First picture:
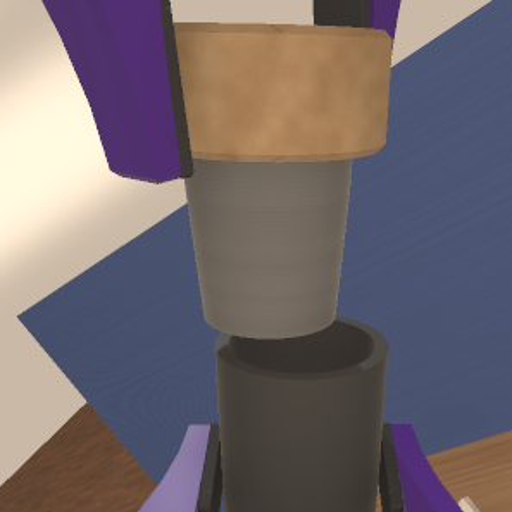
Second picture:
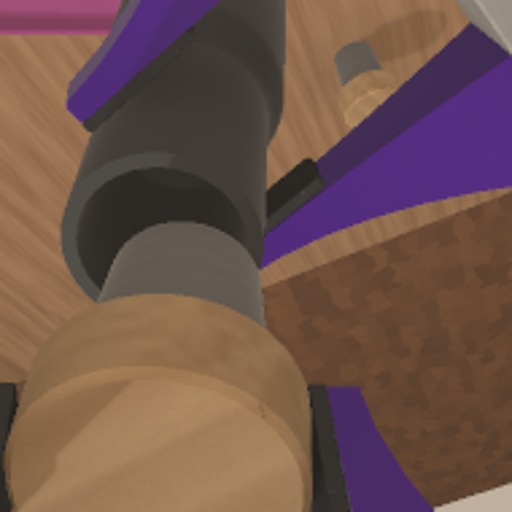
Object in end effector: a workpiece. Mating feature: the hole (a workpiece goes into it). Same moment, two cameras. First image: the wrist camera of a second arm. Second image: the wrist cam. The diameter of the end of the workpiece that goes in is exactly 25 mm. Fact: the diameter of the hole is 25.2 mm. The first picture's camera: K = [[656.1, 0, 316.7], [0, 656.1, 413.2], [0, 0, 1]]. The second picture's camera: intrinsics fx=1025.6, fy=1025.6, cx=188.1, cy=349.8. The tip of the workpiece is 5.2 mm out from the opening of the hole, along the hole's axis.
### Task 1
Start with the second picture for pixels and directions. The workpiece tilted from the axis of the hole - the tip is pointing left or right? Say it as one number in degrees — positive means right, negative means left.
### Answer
0

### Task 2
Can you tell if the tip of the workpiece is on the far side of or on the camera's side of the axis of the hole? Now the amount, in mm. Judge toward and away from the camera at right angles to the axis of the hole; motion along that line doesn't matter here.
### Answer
3.2 mm to the far side

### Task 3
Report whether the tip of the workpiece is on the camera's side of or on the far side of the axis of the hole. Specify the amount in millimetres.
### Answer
3.2 mm to the far side
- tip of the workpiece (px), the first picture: (270, 314)
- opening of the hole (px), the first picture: (301, 342)
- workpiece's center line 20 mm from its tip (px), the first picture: (268, 190)
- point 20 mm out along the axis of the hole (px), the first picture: (303, 224)
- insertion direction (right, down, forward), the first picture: [-0.02, 0.88, 0.48]
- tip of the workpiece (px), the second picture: (184, 287)
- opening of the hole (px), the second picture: (161, 245)
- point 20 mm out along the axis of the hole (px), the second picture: (146, 325)
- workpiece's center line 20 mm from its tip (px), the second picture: (172, 374)
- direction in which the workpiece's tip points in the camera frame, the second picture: [0.08, -0.61, 0.79]
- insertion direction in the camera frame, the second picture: [0.08, -0.61, 0.79]
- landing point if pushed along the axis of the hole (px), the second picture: (187, 268)
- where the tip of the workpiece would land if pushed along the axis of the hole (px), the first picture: (270, 343)
